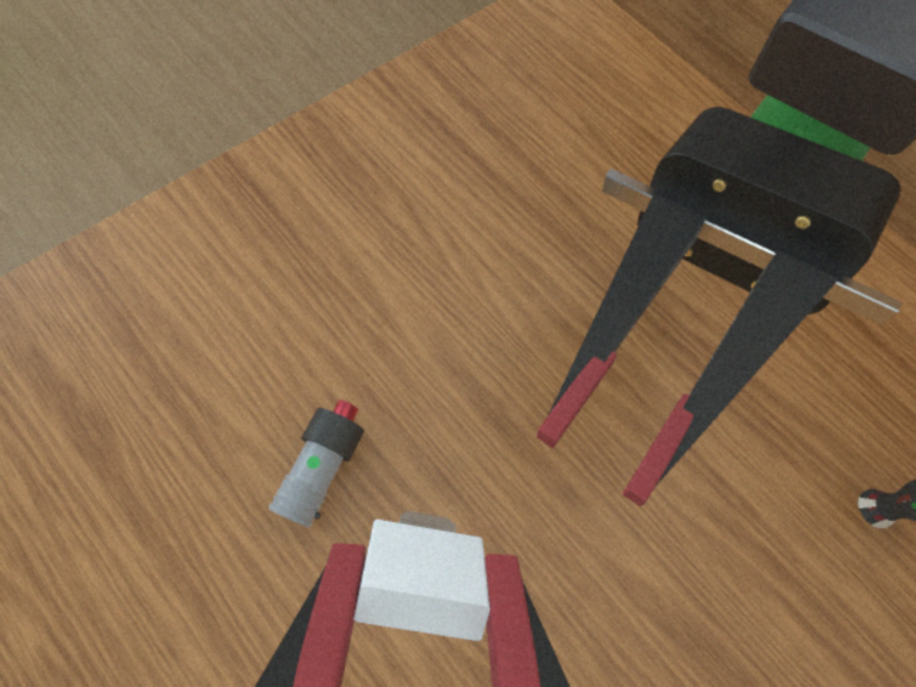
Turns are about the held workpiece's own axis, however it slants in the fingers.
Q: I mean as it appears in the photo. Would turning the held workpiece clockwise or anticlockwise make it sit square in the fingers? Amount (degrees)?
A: Anticlockwise, 7 deg
